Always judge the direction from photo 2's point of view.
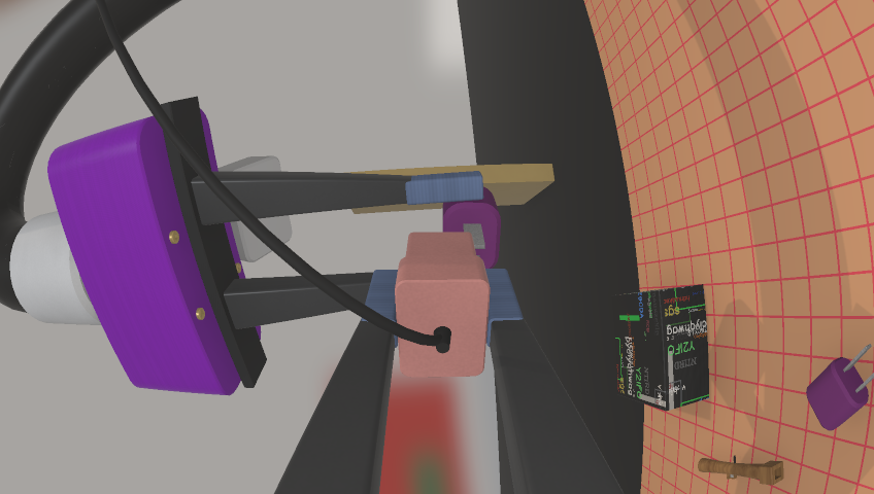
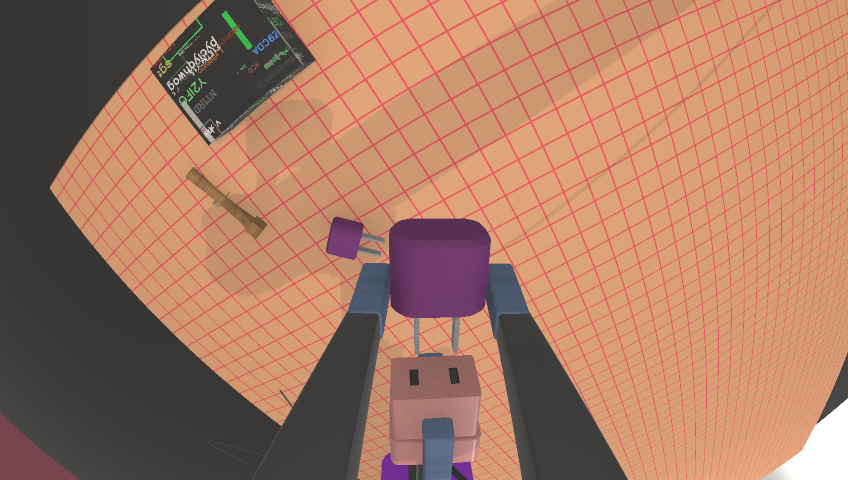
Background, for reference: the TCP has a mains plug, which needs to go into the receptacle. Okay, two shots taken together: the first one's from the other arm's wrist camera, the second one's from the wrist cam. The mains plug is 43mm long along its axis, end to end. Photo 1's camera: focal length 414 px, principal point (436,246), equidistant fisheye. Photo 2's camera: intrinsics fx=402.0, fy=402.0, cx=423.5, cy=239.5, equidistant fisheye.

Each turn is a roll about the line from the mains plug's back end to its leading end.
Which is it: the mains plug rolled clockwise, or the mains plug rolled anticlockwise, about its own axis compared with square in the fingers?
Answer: anticlockwise
